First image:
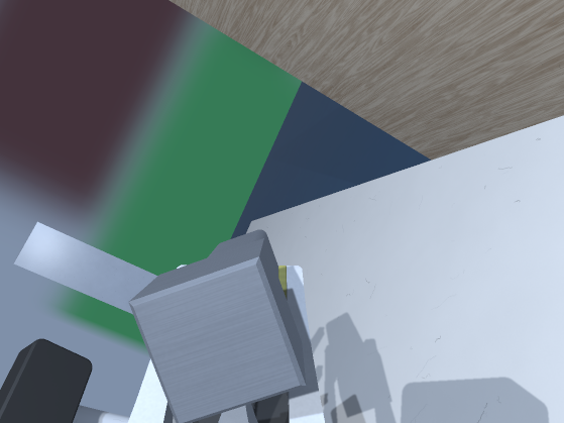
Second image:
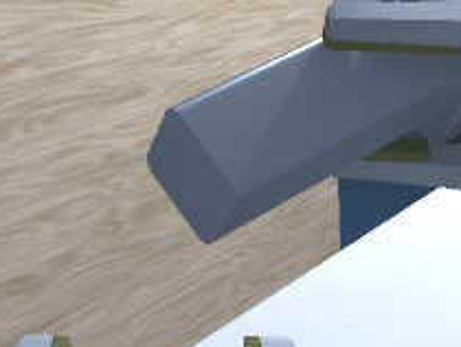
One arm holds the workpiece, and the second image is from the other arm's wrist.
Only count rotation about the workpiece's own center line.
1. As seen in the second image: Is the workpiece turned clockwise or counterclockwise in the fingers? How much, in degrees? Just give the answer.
20 degrees clockwise
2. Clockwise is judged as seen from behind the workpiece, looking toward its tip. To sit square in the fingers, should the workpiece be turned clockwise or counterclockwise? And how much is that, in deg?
20 degrees clockwise
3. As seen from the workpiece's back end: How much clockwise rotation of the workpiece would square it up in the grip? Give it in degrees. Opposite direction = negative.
20
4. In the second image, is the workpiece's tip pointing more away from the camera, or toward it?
toward
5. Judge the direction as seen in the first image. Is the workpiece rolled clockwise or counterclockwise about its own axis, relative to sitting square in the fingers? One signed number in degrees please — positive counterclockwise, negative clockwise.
20
